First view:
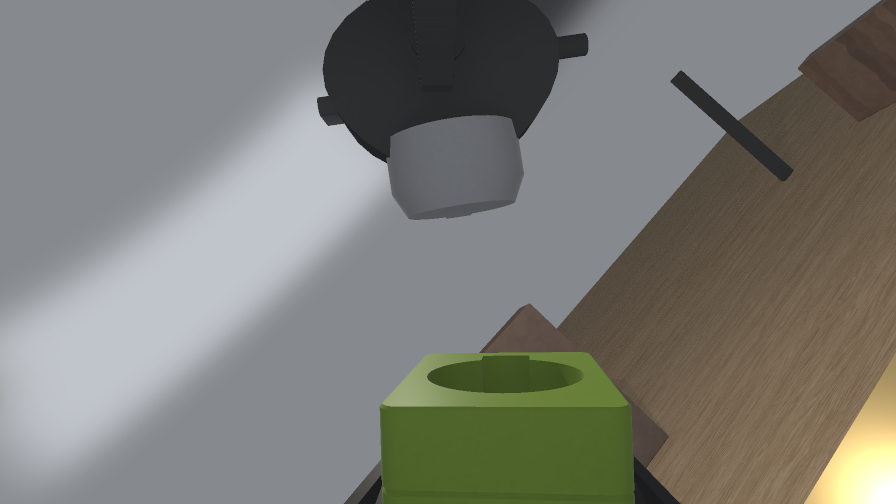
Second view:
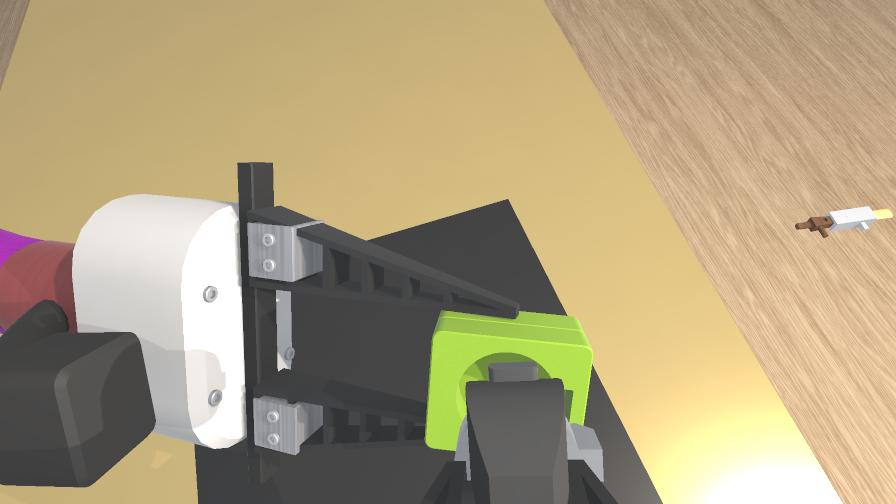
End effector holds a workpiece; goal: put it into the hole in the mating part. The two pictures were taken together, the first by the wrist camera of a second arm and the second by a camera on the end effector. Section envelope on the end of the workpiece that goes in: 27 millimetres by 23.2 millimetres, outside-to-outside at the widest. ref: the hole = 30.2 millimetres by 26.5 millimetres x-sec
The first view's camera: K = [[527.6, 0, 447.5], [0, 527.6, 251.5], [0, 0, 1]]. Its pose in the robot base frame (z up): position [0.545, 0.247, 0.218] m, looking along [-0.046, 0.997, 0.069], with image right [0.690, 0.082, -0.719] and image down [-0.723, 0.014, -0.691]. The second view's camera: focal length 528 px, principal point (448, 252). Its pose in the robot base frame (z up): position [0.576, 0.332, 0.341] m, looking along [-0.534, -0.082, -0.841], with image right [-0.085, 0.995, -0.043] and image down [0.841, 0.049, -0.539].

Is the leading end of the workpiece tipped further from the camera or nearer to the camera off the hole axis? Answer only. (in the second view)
further
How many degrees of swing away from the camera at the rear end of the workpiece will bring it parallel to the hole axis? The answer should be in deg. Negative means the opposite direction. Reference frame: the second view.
7
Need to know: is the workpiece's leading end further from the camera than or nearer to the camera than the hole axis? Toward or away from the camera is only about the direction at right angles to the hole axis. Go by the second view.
nearer
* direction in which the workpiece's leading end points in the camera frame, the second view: [0.09, -0.08, 0.99]
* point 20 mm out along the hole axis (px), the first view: (500, 256)
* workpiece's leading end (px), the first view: (461, 210)
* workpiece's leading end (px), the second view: (514, 436)
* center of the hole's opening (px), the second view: (506, 399)
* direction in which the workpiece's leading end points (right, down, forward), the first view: [0.15, 0.99, -0.02]
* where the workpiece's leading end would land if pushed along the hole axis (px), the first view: (466, 373)
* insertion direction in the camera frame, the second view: [0.09, -0.20, 0.97]
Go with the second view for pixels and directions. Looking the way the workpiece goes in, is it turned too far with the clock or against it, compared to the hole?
Against it
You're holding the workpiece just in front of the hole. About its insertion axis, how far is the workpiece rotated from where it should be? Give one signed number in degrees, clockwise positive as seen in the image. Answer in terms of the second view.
-9°
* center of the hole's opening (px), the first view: (504, 373)
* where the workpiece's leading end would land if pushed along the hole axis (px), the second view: (511, 377)
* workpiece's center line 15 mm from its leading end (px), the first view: (448, 126)
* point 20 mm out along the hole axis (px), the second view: (507, 441)
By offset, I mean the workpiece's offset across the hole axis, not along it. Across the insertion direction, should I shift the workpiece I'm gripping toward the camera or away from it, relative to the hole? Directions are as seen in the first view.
I should shift it toward the camera.
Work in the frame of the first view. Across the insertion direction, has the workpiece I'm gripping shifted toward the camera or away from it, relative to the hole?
It has shifted away from the camera.
